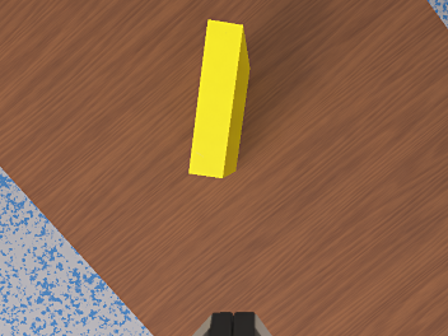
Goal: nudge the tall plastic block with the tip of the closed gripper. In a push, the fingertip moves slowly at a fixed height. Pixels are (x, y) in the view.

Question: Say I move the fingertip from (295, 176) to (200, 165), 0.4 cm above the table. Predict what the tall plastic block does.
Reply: It slides, and turns clockwise by about 30° (seen from above).
